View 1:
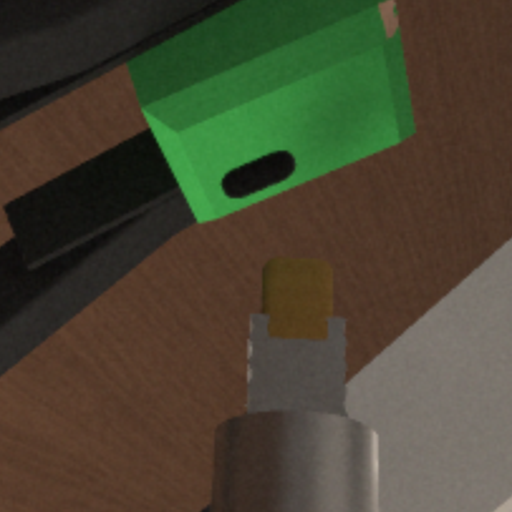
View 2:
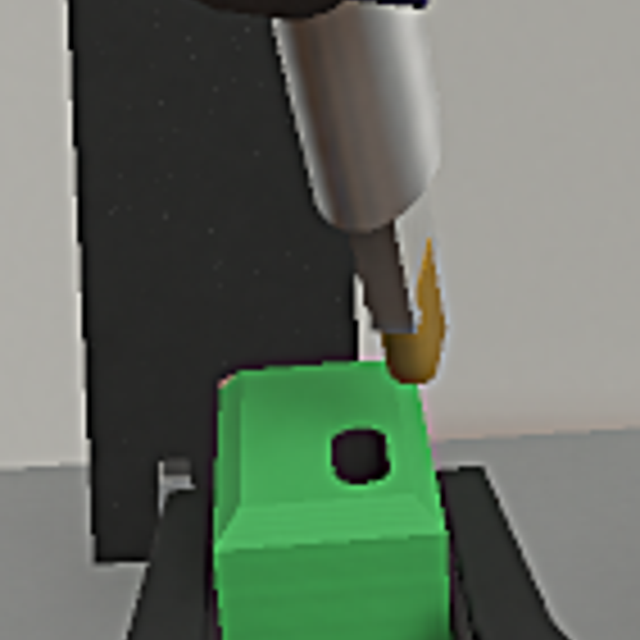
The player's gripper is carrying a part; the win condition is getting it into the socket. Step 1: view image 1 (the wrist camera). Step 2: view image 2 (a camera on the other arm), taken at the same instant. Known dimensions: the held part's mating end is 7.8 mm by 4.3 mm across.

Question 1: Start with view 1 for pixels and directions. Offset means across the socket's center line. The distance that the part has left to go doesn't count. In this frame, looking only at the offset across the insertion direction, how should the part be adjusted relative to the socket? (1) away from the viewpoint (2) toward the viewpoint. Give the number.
2
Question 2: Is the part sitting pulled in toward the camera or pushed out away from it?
Pushed out away from the camera, 5.5 mm.
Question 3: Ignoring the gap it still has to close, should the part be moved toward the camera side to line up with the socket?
Yes
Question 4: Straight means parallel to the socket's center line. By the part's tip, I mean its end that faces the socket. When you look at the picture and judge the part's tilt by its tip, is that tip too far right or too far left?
The tip is too far right.
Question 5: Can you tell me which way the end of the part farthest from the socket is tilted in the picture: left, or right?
Left
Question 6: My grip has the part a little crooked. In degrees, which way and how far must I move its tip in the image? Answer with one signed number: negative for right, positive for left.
16°
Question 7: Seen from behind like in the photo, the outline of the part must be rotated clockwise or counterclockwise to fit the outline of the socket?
counterclockwise
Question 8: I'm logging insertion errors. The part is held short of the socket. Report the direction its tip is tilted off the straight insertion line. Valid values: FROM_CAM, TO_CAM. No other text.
FROM_CAM
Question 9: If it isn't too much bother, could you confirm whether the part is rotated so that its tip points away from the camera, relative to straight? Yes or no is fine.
Yes
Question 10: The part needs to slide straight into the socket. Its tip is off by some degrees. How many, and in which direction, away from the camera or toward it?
7 degrees, away from the camera.
